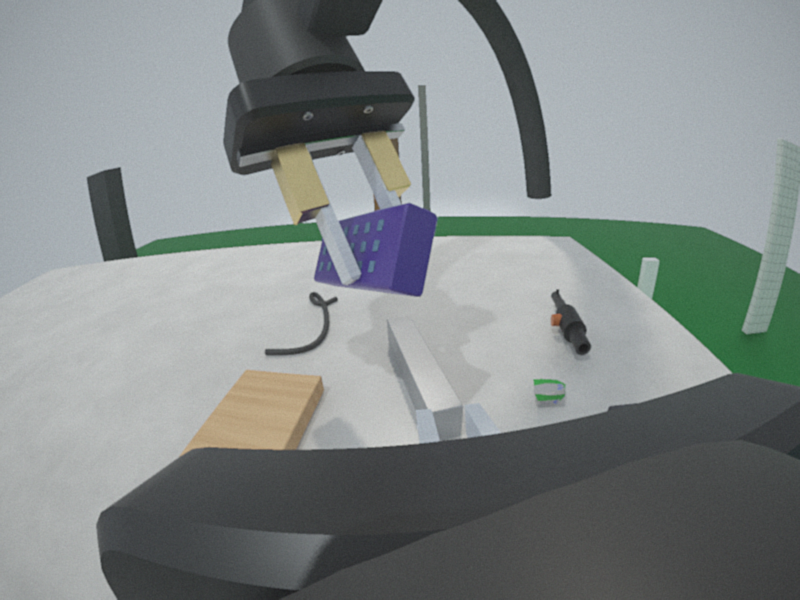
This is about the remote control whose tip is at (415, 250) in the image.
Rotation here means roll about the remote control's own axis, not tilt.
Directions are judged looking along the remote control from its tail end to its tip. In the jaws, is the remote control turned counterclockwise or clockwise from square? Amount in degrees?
31° counterclockwise

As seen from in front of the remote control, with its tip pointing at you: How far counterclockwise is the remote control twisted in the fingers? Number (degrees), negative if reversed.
-31
